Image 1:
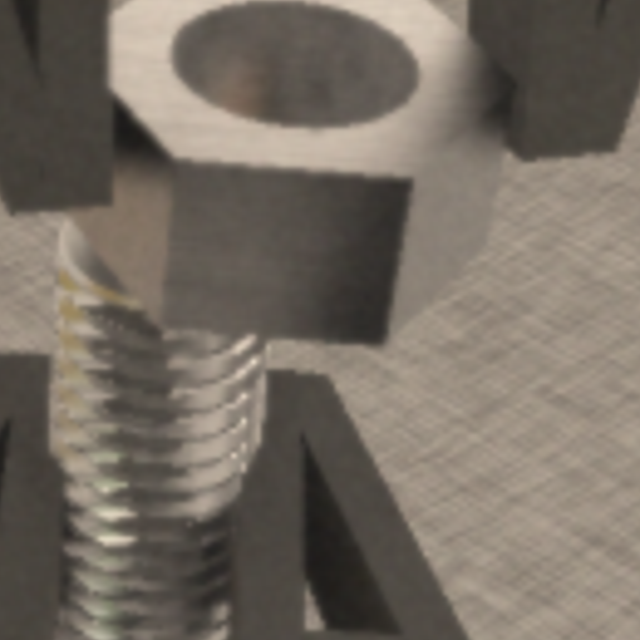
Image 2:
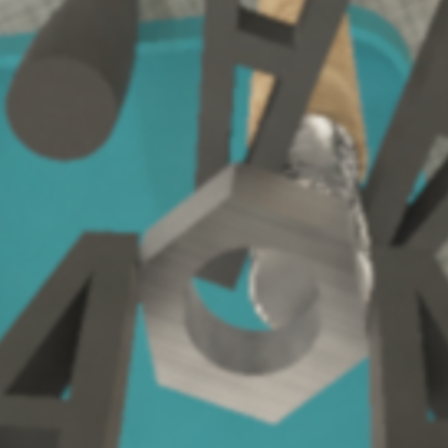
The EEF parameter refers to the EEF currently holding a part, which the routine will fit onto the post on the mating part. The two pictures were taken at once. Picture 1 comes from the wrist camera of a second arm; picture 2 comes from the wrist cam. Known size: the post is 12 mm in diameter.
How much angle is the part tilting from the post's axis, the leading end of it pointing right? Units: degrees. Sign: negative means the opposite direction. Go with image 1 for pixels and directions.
-1
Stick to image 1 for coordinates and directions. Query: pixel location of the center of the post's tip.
[167, 241]
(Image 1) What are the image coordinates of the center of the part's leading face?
[272, 231]
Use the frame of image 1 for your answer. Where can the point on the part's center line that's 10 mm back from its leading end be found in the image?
[294, 65]
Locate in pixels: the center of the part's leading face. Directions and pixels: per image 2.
[257, 269]
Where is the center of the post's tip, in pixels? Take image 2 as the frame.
[310, 285]
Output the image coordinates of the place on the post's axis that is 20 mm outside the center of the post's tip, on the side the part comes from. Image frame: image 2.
[313, 376]
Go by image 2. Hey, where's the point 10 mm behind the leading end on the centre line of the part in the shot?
[252, 311]
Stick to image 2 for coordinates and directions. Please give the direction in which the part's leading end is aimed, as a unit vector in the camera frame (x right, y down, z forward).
[0.08, -0.35, 0.93]
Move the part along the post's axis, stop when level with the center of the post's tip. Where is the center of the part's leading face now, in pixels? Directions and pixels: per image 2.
[257, 264]
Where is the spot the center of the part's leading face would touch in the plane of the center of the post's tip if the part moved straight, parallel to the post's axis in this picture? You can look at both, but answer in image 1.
[270, 251]
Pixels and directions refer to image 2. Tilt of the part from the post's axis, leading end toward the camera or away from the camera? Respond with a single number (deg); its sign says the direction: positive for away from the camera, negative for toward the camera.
0
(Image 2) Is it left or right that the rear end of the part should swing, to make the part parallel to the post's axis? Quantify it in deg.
Right, 1 degree
